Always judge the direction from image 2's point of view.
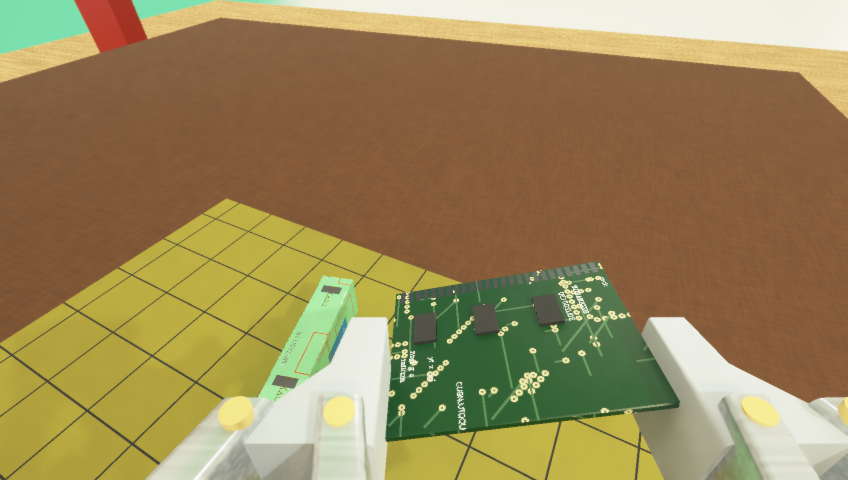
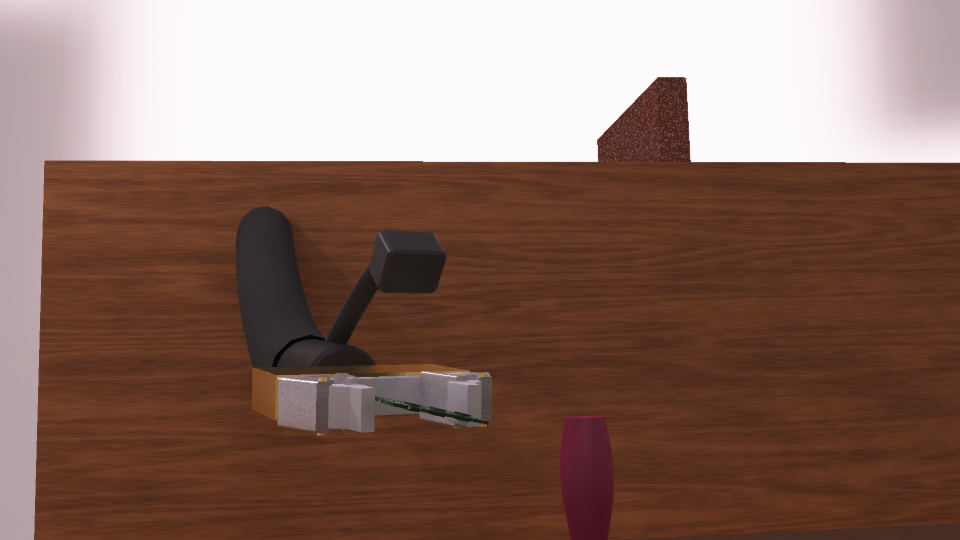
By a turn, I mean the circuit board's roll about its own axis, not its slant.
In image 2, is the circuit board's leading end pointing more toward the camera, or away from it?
toward
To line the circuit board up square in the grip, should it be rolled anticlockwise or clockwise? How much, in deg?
12° anticlockwise
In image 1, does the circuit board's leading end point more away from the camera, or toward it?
away
